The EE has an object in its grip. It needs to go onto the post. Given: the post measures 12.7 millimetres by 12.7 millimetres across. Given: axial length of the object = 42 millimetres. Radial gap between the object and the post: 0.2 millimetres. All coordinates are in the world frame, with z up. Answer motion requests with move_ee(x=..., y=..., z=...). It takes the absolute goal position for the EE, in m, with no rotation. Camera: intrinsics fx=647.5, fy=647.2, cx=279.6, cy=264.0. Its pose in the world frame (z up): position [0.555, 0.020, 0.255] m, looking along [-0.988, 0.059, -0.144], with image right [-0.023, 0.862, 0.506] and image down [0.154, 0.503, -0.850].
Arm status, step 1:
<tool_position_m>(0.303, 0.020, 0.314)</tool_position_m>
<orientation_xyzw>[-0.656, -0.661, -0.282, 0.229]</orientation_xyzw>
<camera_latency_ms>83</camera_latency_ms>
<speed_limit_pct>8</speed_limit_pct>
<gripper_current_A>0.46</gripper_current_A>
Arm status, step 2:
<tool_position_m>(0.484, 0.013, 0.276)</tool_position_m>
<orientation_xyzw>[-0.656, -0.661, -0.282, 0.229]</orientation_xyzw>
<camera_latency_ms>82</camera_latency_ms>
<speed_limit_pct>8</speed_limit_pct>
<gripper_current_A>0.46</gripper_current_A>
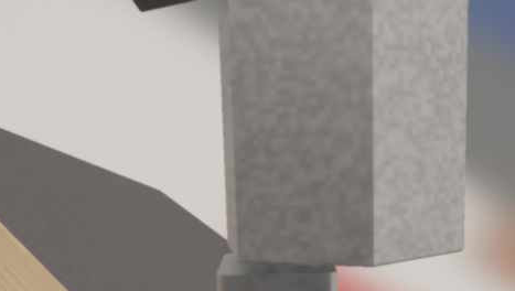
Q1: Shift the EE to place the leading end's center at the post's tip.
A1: move_ee(x=0.484, y=0.008, z=0.271)
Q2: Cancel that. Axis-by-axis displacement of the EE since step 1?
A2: (0.181, -0.007, -0.038)
